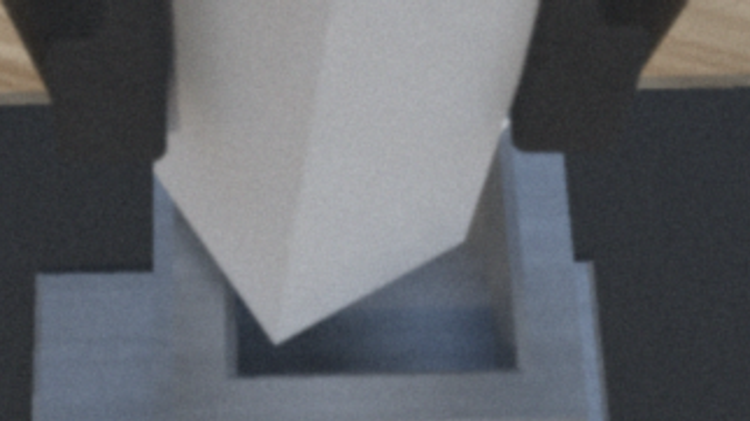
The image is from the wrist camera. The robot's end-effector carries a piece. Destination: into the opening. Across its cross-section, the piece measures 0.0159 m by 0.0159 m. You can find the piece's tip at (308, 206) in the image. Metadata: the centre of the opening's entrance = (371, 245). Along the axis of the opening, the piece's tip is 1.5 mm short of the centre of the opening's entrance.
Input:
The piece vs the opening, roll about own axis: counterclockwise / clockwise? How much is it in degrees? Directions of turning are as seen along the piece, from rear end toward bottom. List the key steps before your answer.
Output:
Across its bottom, its midline runs from (213, 257) to (401, 157)
Matched to the opening, that would run from (196, 205) to (420, 208)
So it's rolled about 32° counterclockwise
Final answer: Counterclockwise, 32°
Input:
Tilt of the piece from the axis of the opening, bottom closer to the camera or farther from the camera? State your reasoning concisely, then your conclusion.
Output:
Bottom at (308, 206)
20 mm back along its center line: (340, 22)
If it were straight, that would be at (318, 8)
The difference has a component of 12.2 px closer to the camera
At about 13.43 px/mm, that's 12.2 / 13.43 = 0.9 mm
Its rear end leans asin(0.9 / 20) = 3° that way, so its bottom points farther from the camera
Final answer: Farther
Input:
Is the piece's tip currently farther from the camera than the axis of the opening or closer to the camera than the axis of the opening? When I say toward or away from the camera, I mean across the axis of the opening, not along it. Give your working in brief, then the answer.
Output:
Bottom at (308, 206), opening at (371, 245)
Gap along the axis ≈ 1.5 mm
Pushed straight in, it lands at (307, 219)
Its miss has a component of 22.2 px farther from the camera
Scale that way ≈ 11.9 px/mm
Offset = 22.2 / 11.9 = 1.9 mm
Final answer: Farther
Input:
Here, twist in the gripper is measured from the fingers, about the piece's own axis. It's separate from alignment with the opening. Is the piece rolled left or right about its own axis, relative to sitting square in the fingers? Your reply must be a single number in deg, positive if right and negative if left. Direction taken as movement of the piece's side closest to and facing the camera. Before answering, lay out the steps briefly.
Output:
Across its bottom, its midline runs from (213, 257) to (401, 157)
Square in the fingers, that would run from (196, 205) to (420, 208)
So it's rolled about 31° right
Final answer: +31
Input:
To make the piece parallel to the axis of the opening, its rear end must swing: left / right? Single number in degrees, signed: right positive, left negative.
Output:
-4
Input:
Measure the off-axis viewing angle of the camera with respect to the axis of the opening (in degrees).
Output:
34°
